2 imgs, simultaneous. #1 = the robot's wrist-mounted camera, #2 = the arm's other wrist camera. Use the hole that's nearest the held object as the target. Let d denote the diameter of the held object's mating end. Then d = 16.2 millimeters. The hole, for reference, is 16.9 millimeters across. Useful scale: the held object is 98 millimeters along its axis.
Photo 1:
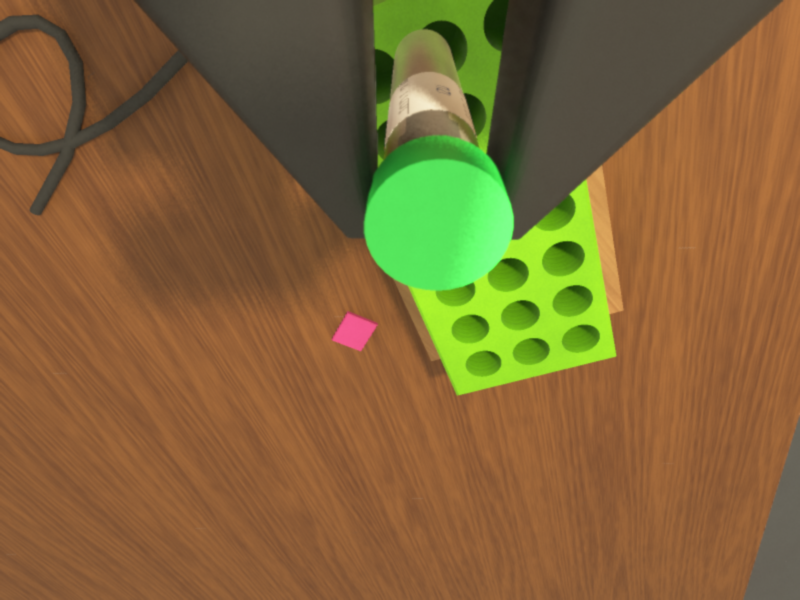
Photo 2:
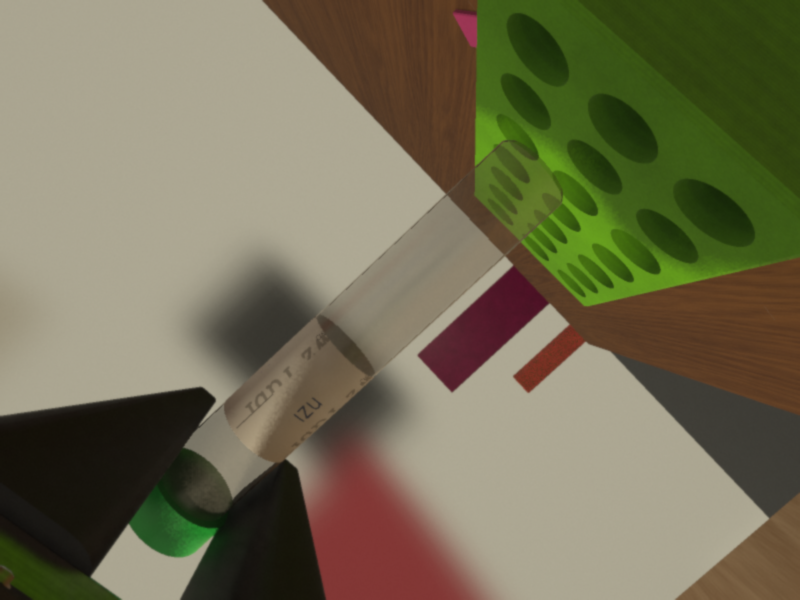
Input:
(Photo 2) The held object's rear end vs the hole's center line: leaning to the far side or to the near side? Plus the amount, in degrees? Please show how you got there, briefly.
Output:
If it were straight, the held object would be seen about 73° from end-on
It's seen about 74° from end-on
Its rear end leans 74 - 73 = 1° to the far side, so its tip points to the near side
=> 1° to the far side
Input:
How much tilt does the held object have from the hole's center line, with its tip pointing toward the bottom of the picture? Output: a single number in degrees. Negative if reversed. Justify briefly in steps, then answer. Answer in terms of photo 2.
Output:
Tip at [534, 170]
50 mm back along its center line: [341, 349]
If it were straight, that would be at [342, 351]
The difference has a component of 1.7 px toward the top of the picture
At about 5.17 px/mm, that's 1.7 / 5.17 = 0.3 mm
Its rear end leans asin(0.3 / 50) = 0° that way
=> 0
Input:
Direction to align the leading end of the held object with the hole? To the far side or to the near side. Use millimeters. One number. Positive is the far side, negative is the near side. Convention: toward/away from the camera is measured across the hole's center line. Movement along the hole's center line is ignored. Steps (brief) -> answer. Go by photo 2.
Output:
Tip at [534, 170], hole at [621, 129]
Gap along the axis ≈ 17.5 mm
Pushed straight in, it lands at [604, 104]
Its miss has a component of 5.6 px to the near side
Scale that way ≈ 2.59 px/mm
Offset = 5.6 / 2.59 = 2.2 mm
=> 2.2
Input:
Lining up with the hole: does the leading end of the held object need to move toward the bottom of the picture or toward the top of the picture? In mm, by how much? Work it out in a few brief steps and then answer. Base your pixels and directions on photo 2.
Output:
Tip at [534, 170], hole at [621, 129]
Gap along the axis ≈ 17.5 mm
Pushed straight in, it lands at [604, 104]
Its miss has a component of 30.1 px toward the top of the picture
Scale that way ≈ 5.34 px/mm
Offset = 30.1 / 5.34 = 5.6 mm
=> 5.6 mm down
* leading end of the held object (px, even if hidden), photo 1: [422, 60]
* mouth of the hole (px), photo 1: [440, 50]
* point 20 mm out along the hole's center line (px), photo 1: [444, 65]
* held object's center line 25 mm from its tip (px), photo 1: [425, 83]
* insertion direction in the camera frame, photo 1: [0.01, -0.60, 0.80]
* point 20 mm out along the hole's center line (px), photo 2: [542, 203]
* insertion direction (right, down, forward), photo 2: [0.73, -0.68, -0.06]
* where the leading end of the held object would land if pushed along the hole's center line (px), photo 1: [421, 47]
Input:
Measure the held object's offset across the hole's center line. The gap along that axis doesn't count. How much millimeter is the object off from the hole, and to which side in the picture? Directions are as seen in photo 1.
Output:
6.0 mm to the left
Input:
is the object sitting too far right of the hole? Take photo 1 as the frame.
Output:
no
